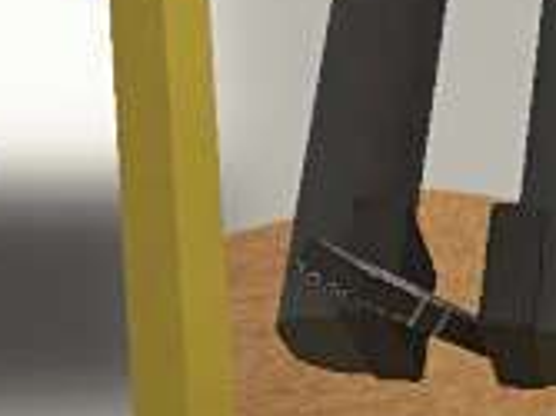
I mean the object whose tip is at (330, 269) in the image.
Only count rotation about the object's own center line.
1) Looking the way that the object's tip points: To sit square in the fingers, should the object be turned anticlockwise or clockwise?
clockwise
